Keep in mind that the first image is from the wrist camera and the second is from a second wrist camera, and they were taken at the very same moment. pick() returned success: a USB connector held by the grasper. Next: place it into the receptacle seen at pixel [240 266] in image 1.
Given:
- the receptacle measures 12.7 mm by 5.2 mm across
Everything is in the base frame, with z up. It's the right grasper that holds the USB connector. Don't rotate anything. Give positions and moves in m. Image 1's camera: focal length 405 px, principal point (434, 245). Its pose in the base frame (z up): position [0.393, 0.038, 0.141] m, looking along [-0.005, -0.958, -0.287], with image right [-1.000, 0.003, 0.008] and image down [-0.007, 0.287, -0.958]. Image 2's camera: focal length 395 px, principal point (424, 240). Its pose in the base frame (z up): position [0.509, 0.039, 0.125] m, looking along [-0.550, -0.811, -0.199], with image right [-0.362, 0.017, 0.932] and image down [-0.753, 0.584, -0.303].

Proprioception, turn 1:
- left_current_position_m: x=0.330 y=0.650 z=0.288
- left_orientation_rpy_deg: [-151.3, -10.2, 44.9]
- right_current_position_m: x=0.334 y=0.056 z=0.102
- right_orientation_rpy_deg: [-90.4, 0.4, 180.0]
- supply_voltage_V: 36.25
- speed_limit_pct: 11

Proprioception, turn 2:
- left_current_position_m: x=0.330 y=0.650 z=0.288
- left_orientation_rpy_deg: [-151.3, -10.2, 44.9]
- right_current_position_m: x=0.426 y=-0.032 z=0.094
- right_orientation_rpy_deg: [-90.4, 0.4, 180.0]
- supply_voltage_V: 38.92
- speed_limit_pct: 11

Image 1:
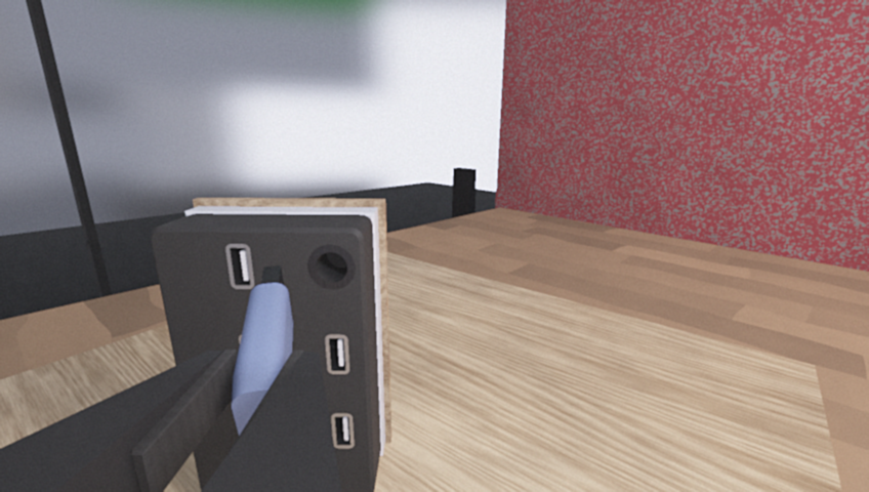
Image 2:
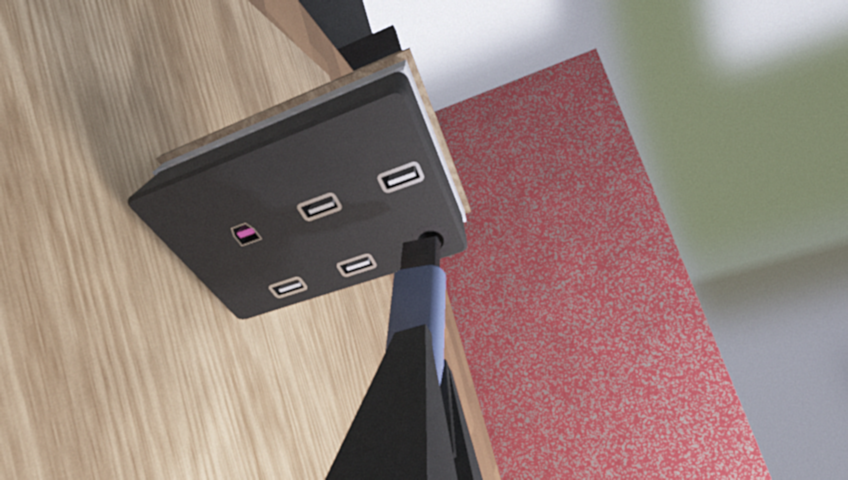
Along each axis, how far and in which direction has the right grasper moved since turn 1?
x=0.092 y=-0.088 z=-0.008
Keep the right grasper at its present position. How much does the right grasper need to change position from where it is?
x=0.000 y=0.000 z=0.000
